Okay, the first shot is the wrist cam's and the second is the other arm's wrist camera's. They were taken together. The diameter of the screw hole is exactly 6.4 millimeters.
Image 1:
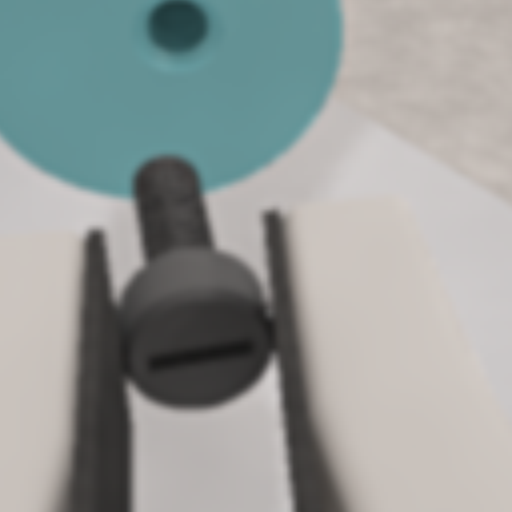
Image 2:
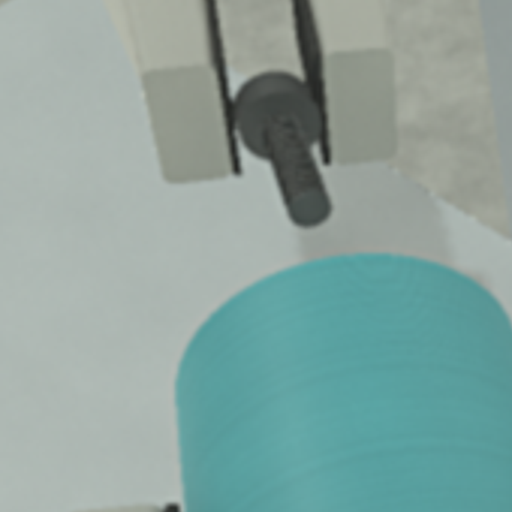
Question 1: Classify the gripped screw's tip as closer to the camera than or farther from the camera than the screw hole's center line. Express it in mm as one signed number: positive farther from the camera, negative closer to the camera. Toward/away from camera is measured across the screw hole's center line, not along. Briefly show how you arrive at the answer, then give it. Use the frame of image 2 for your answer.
Image 2: tip at (310, 211), screw hole at (328, 377)
Image 1: tip at (165, 182), screw hole at (178, 32)
Let g be the gap along the axis, d the offset away from image 2's camera, and s the offset to the right in image 2
s ≈ 1.7 mm
In image 2 it looks 21.3 mm out along the axis: 0.72 g - 0.69 d + 0.01 s = 21.3
In image 1 it looks 12.9 mm out along the axis: 0.46 g + 0.89 d = 12.9
Solving: g = 29.1 mm, d = -0.5 mm
Answer: -0.5

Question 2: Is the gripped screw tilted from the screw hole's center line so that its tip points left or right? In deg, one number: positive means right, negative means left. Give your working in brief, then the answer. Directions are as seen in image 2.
Tip at (310, 211)
20 mm back along its center line: (278, 121)
If it were straight, that would be at (292, 120)
The difference has a component of 13.5 px left
At about 7.35 px/mm, that's 13.5 / 7.35 = 1.8 mm
Its rear end leans asin(1.8 / 20) = 5° that way, so its tip points right
Answer: 5

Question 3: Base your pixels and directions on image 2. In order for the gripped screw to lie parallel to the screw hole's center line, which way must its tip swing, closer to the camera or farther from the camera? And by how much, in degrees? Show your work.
Tip at (310, 211)
20 mm back along its center line: (278, 121)
If it were straight, that would be at (292, 120)
The difference has a component of 1.0 px closer to the camera
At about 6.11 px/mm, that's 1.0 / 6.11 = 0.2 mm
Its rear end leans asin(0.2 / 20) = 1° that way, so its tip points farther from the camera
Answer: 1° closer

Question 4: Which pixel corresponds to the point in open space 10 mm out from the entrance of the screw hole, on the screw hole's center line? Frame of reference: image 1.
(180, 79)

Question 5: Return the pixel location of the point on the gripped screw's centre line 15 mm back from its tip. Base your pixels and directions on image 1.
(185, 282)

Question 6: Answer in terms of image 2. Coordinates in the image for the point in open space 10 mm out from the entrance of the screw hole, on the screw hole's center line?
(316, 316)

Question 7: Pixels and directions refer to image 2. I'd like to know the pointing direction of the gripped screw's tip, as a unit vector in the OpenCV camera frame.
[0.33, 0.70, -0.63]

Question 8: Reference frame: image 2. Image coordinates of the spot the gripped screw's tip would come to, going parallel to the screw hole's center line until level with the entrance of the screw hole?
(342, 371)

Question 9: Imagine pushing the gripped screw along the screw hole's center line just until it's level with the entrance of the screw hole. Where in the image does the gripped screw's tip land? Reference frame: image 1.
(160, 28)
